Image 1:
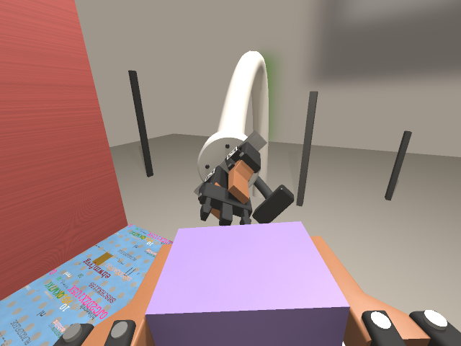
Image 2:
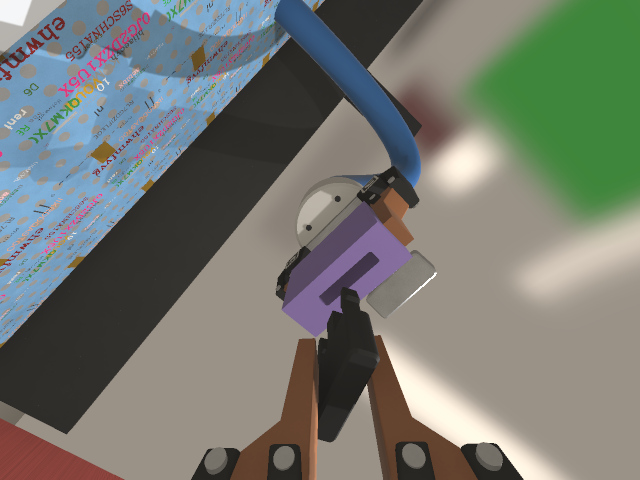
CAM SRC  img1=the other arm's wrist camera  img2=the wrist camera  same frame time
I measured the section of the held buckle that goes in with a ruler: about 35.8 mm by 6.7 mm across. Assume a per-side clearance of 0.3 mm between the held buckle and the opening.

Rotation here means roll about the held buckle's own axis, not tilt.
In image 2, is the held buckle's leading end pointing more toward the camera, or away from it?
Away
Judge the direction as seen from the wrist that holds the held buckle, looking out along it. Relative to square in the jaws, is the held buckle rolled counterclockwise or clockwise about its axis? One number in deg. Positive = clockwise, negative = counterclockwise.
+24
